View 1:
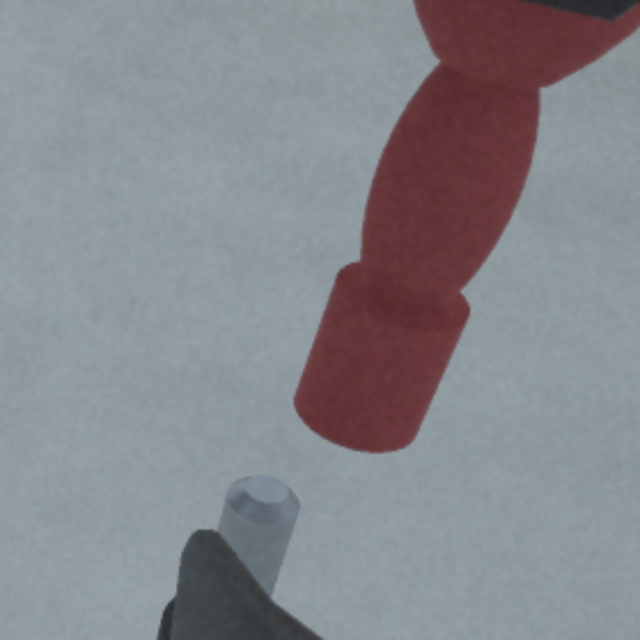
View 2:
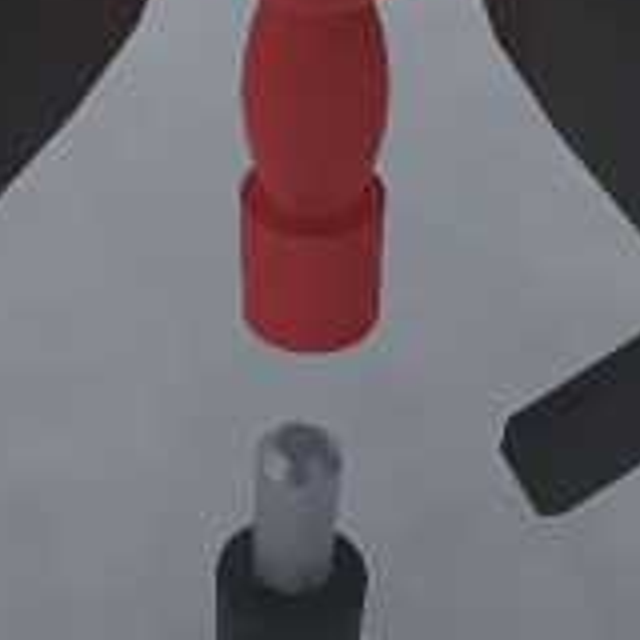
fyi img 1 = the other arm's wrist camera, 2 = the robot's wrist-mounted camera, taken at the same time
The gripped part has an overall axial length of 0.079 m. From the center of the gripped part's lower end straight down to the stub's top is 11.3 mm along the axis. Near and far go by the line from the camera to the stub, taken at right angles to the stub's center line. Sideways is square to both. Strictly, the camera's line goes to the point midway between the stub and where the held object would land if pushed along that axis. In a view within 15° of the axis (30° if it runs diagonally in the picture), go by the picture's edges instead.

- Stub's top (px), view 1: [266, 488]
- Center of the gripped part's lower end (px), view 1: [354, 416]
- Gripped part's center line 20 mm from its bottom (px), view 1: [431, 220]
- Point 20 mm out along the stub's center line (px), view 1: [315, 320]
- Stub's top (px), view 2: [300, 443]
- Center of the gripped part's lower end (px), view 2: [310, 309]
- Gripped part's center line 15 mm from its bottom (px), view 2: [313, 173]
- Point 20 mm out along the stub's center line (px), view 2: [311, 286]
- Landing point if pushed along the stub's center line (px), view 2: [304, 394]
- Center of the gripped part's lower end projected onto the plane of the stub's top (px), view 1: [323, 507]
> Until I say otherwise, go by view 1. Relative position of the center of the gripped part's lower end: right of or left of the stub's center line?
Right
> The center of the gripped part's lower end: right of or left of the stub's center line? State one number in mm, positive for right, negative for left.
6
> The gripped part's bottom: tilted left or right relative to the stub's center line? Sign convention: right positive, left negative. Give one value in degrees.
-2.5
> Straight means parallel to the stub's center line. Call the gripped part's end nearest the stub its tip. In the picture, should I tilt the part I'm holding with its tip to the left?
No
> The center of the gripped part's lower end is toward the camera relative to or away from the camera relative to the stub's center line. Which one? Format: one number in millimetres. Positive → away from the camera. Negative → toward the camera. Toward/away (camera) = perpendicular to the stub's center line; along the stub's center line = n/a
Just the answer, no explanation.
0
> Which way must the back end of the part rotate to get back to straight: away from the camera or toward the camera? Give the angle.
Toward the camera, 2.2°
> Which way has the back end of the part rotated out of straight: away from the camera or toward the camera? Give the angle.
Away from the camera, 2.2°
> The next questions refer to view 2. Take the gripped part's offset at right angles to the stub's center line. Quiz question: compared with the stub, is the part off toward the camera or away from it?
Away from it
